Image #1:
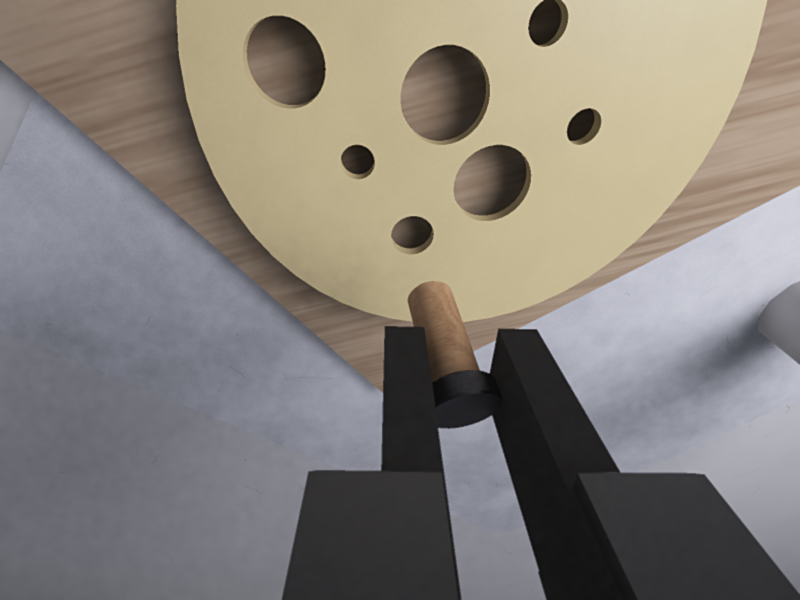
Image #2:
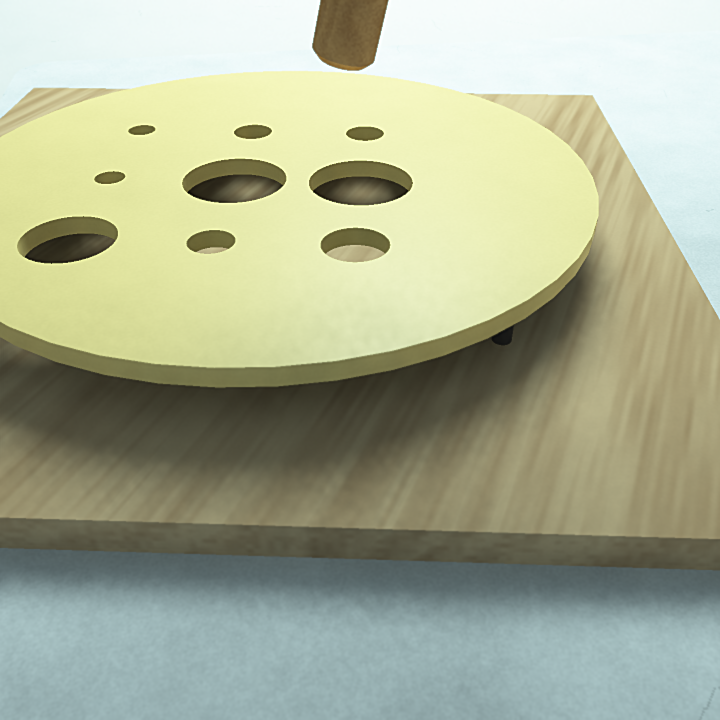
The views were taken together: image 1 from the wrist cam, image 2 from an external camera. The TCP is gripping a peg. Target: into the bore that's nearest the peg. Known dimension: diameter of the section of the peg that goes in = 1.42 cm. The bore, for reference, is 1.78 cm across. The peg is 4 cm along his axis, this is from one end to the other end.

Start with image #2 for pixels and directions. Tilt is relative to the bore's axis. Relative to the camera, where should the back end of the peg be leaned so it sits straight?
Away from the camera
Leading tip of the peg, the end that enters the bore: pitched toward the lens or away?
Away
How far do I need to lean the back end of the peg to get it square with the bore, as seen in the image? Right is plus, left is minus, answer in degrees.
-13°
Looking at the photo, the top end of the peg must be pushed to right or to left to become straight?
left
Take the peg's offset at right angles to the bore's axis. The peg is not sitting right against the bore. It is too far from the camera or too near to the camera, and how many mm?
Too far from the camera, by 2.2 mm.
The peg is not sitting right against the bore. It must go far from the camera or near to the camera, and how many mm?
Near to the camera, by 2.2 mm.
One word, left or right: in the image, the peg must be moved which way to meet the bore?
right
